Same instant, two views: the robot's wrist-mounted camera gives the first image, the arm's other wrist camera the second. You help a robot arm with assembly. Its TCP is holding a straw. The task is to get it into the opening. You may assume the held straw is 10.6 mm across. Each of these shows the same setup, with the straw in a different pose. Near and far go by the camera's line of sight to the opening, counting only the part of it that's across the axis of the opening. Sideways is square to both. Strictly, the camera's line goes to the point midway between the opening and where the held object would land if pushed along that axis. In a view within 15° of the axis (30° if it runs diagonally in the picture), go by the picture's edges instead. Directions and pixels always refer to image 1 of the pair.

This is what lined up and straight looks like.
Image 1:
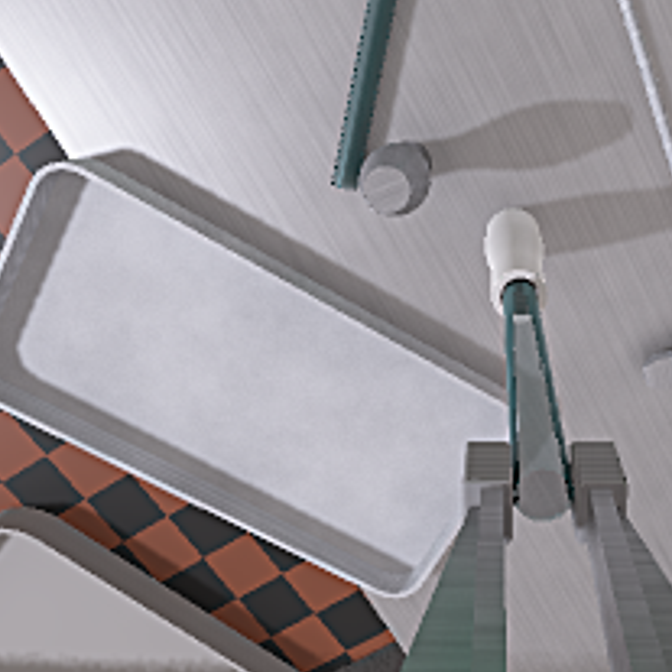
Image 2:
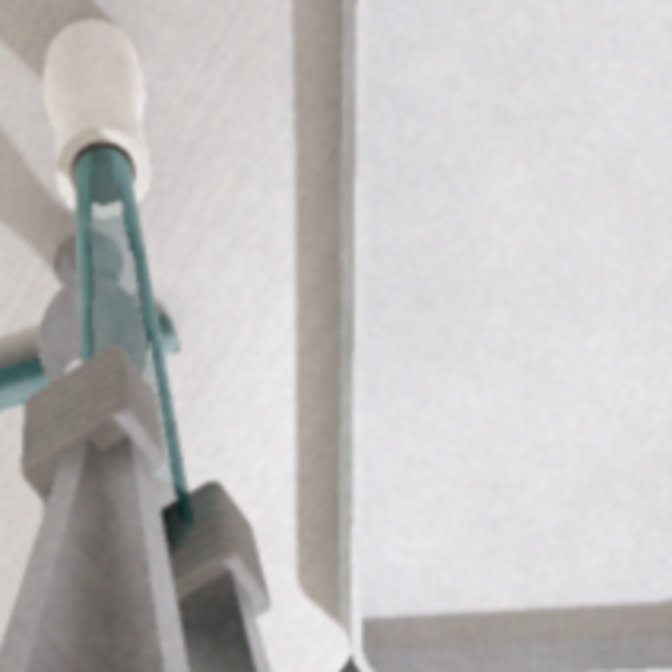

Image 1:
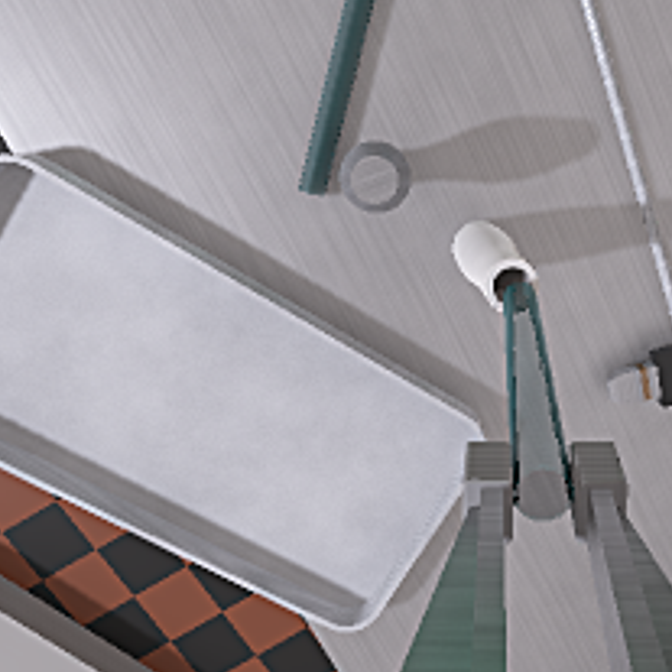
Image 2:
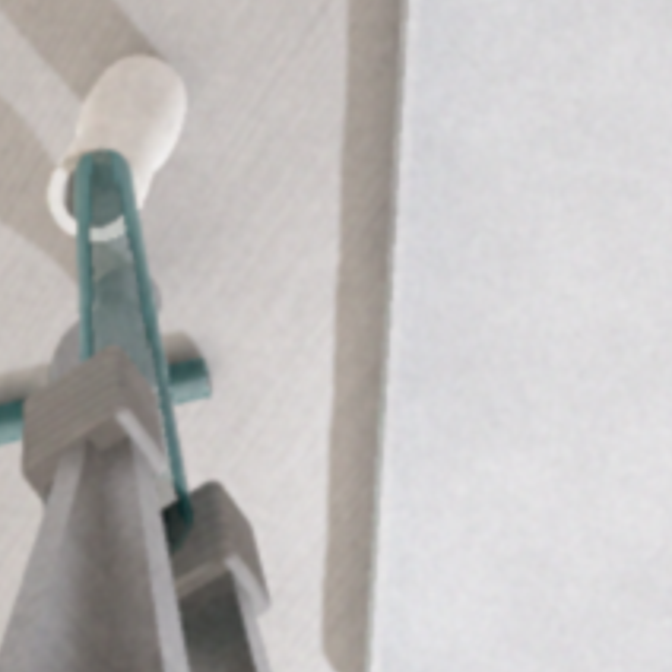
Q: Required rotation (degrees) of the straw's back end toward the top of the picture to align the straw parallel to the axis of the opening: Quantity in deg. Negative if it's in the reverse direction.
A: 5
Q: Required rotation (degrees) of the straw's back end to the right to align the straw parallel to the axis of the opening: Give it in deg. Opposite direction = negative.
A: 7
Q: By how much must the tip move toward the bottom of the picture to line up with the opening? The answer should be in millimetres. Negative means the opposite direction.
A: -3.6
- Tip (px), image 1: [520, 298]

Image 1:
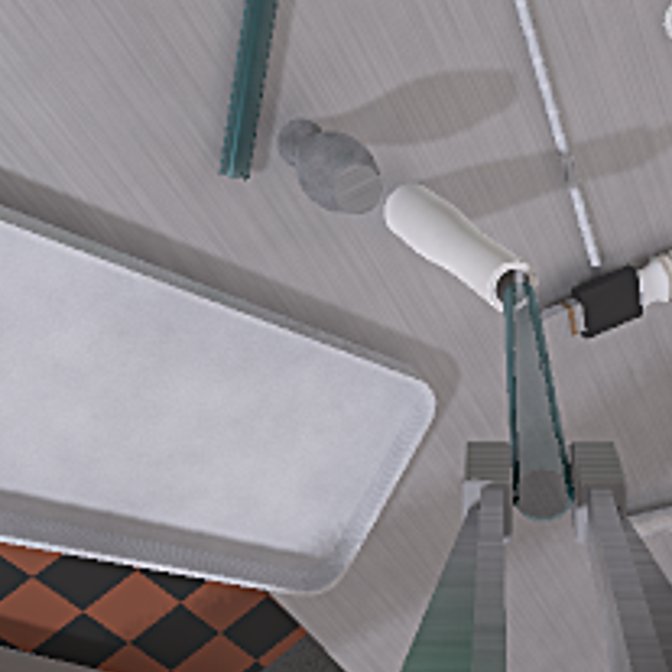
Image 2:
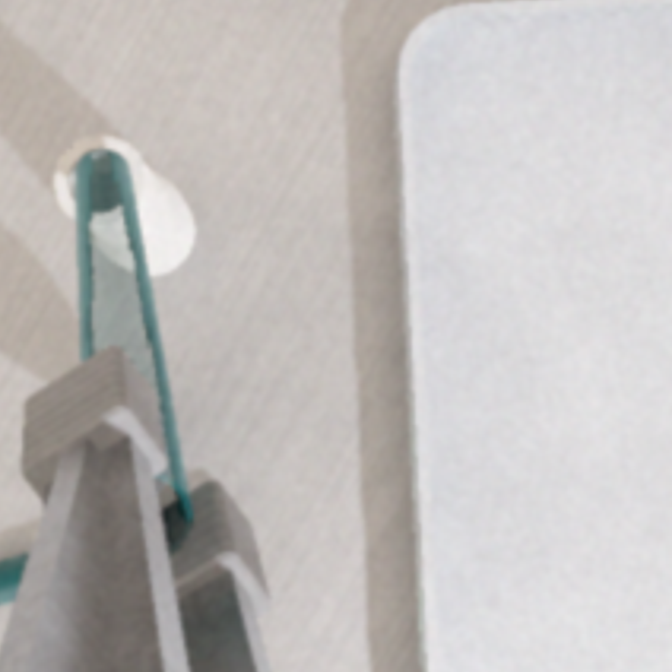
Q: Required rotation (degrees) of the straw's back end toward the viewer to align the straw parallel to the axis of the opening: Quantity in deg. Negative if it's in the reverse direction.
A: -23
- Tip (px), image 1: [520, 298]

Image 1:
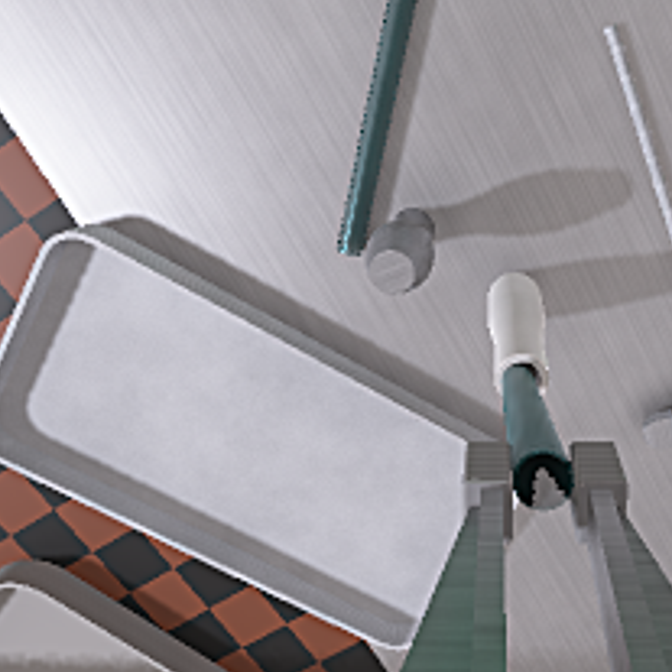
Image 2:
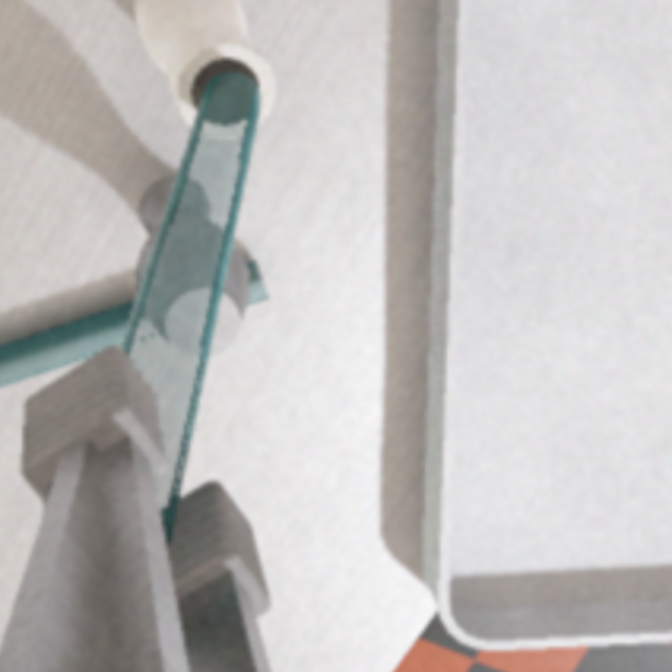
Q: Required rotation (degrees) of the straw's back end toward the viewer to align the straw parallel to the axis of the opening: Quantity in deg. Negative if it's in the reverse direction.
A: -14
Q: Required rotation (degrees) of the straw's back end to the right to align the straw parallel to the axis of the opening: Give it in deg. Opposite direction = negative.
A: -2
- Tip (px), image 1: [517, 381]

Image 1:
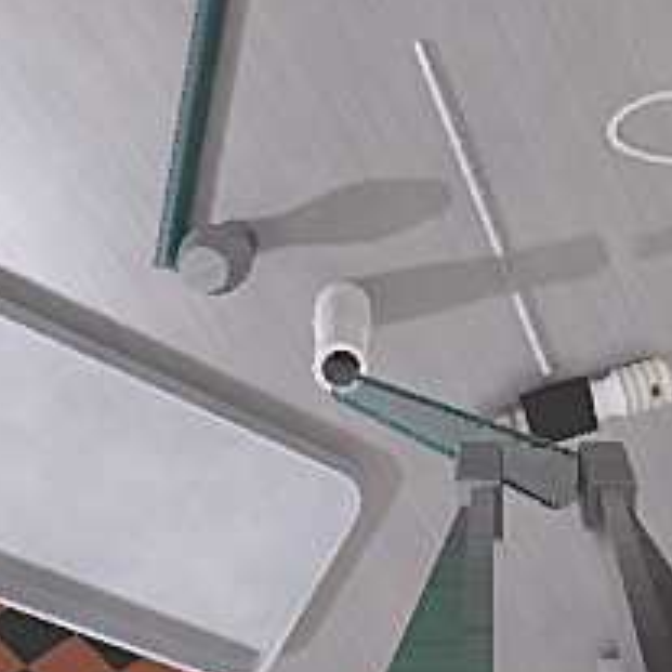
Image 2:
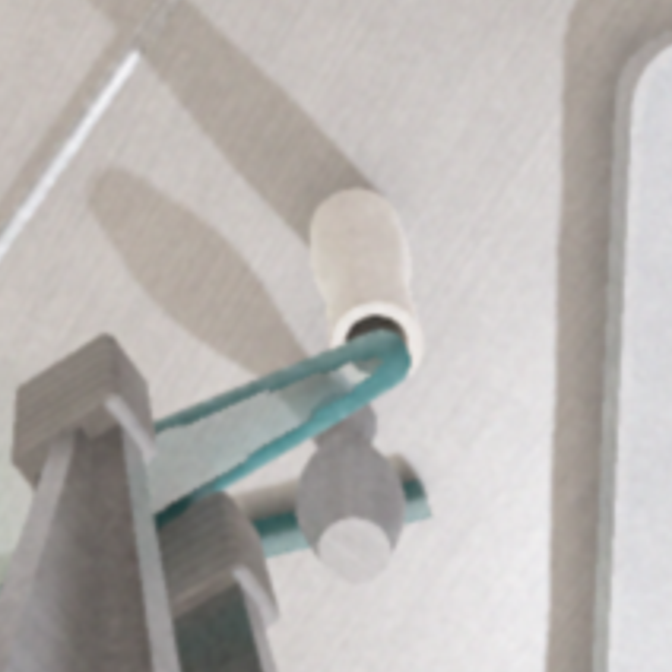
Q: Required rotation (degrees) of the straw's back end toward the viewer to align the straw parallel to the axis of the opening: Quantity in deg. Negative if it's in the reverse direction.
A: -10
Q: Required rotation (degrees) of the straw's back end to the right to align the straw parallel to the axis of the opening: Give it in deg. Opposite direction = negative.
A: -17
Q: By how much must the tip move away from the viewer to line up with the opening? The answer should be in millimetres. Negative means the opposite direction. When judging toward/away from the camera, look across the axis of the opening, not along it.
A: -1.2
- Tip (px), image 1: [348, 387]

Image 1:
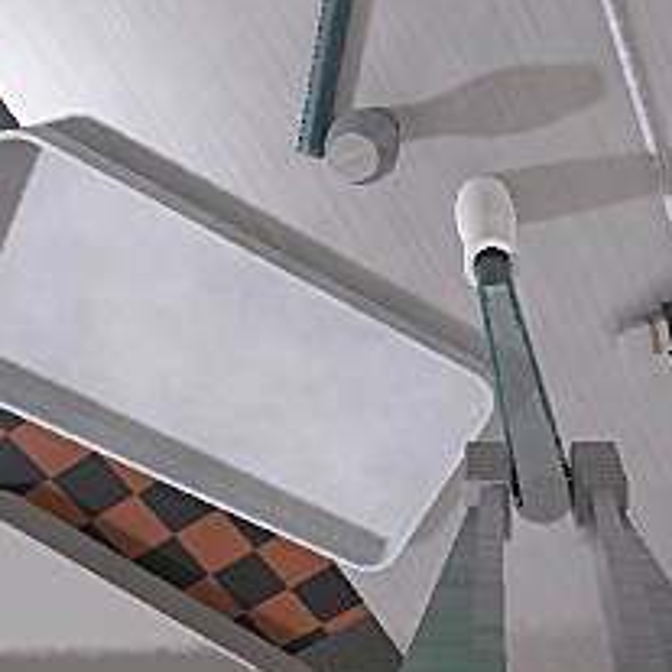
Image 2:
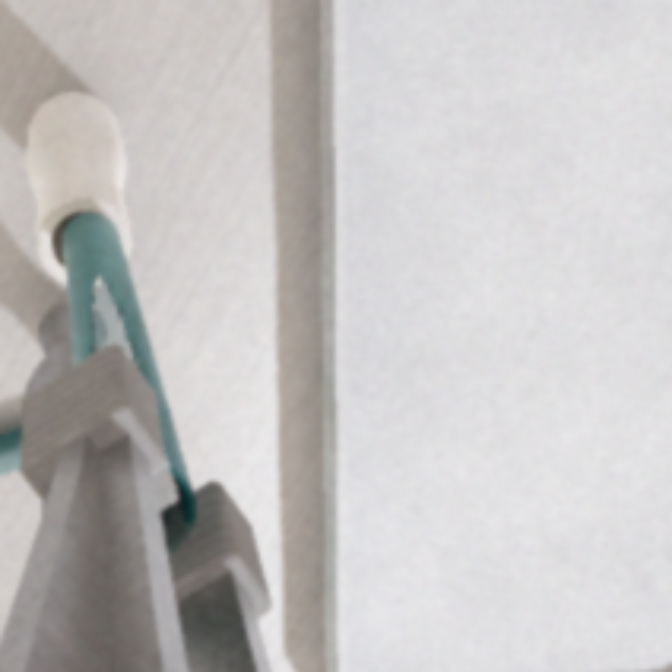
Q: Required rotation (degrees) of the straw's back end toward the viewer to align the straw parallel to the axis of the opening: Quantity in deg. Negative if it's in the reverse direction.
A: 2
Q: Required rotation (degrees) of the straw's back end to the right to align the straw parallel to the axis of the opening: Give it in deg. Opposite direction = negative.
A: -2
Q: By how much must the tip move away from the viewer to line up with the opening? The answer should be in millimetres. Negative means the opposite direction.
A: -1.5
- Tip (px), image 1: [492, 272]
